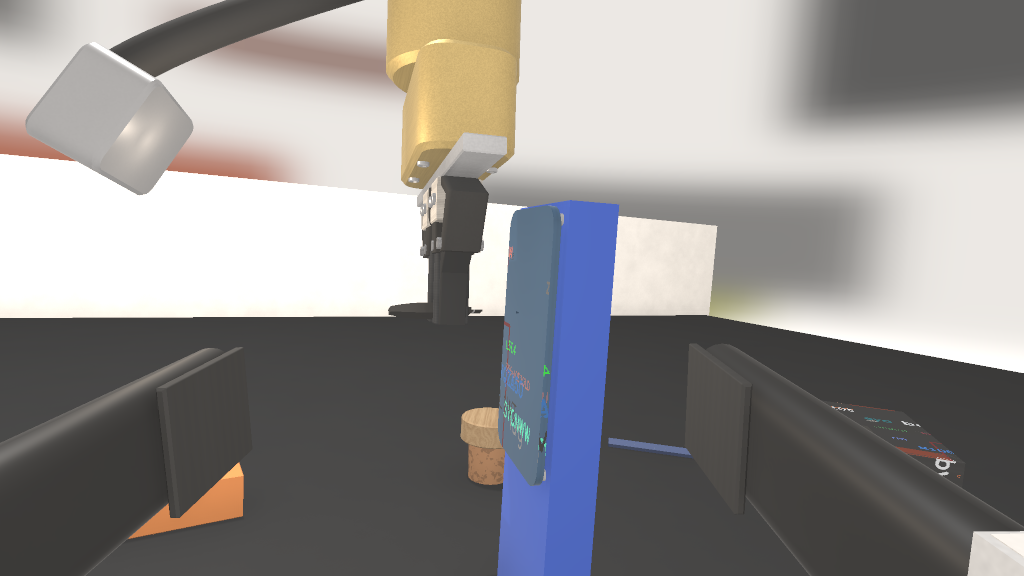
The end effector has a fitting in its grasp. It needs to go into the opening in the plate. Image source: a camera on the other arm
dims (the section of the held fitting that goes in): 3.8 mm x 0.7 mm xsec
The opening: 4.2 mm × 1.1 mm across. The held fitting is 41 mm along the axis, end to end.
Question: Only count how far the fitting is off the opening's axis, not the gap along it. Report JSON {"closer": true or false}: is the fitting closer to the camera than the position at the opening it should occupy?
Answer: {"closer": true}
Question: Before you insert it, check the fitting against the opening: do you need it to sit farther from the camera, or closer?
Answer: Farther
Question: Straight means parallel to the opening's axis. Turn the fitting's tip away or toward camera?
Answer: toward
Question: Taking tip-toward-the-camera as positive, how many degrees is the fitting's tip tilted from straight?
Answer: -7 degrees
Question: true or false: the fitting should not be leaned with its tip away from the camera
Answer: true
